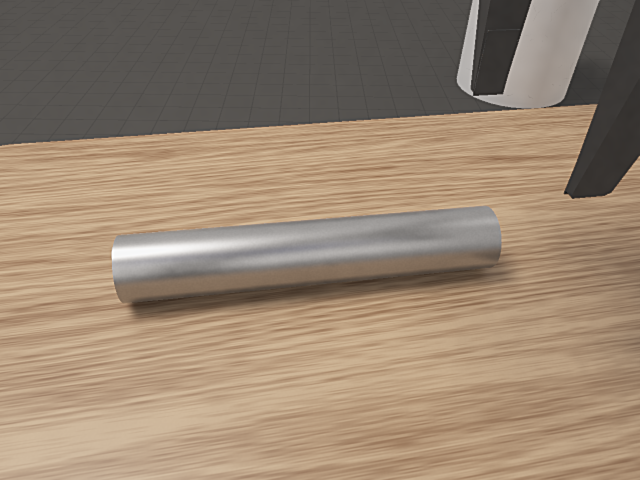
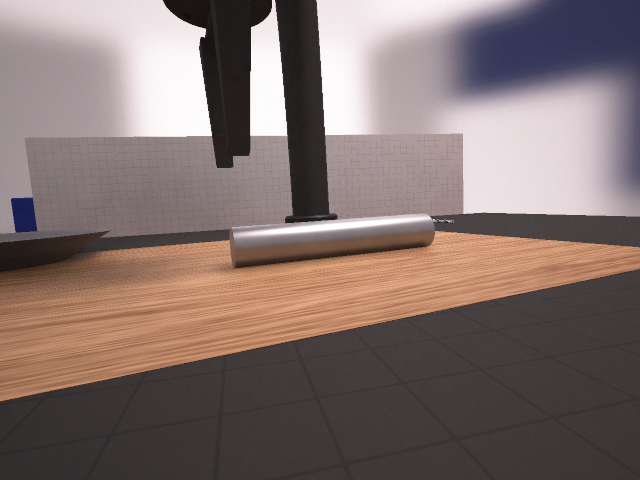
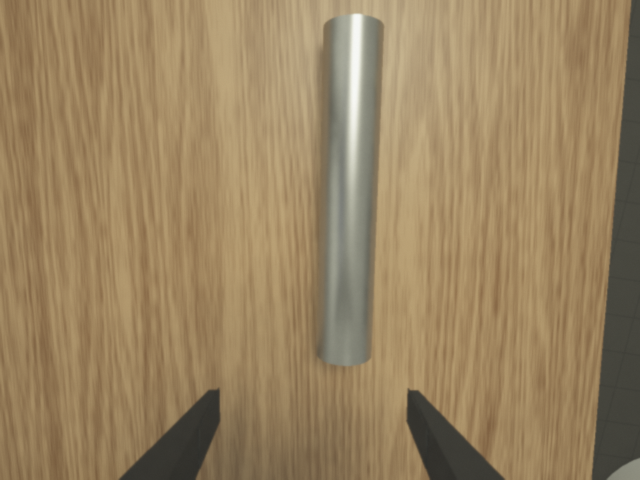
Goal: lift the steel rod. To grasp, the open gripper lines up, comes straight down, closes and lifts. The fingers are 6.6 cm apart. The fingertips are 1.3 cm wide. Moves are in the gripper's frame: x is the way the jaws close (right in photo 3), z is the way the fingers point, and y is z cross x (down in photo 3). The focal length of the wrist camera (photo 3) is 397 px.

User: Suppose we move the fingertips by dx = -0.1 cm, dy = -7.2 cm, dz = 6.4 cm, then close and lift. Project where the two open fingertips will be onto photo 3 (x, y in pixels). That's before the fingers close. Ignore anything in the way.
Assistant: [245, 196] and [379, 197]

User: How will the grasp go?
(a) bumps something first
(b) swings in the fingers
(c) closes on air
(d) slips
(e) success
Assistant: e

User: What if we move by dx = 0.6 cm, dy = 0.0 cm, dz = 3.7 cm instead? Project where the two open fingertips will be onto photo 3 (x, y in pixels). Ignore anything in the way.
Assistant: [252, 360] and [400, 361]

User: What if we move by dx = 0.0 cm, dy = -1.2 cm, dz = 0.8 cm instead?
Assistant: [224, 362] and [403, 363]
